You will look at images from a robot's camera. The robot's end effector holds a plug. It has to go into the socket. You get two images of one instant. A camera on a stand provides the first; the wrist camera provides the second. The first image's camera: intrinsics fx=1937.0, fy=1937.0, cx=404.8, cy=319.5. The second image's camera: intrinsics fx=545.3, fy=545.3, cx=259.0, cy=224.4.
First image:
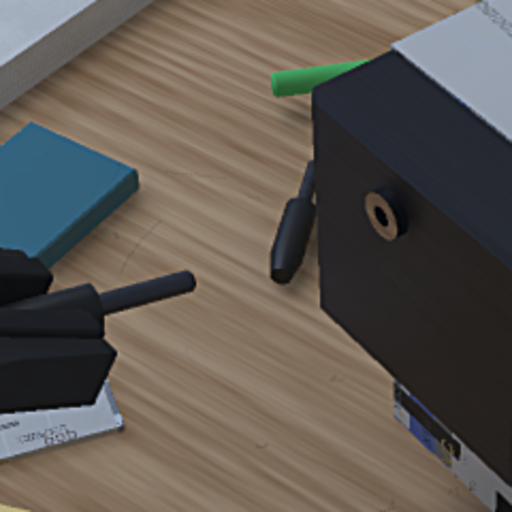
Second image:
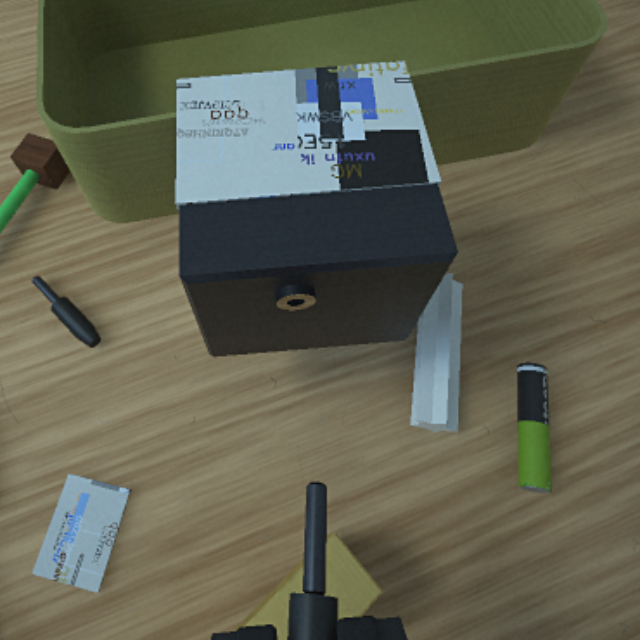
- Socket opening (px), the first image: (381, 216)
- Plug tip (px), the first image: (192, 279)
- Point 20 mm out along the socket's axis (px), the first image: (293, 262)
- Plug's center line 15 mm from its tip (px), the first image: (111, 302)
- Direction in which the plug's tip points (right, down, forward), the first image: [0.87, -0.26, 0.41]
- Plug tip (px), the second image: (316, 483)
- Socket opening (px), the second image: (296, 302)
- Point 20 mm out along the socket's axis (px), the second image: (305, 385)
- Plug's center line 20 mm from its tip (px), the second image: (313, 609)
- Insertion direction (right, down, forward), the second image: [-0.08, -0.86, 0.51]
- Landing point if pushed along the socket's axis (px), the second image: (294, 290)
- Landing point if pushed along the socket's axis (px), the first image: (378, 184)
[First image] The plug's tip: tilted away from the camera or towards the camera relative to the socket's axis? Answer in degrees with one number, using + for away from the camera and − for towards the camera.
-1
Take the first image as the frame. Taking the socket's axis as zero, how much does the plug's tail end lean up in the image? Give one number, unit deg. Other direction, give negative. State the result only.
11
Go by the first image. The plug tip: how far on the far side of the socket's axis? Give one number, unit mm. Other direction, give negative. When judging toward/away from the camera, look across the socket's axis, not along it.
-5.1
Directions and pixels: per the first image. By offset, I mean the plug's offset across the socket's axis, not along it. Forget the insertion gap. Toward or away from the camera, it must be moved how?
Away from the camera
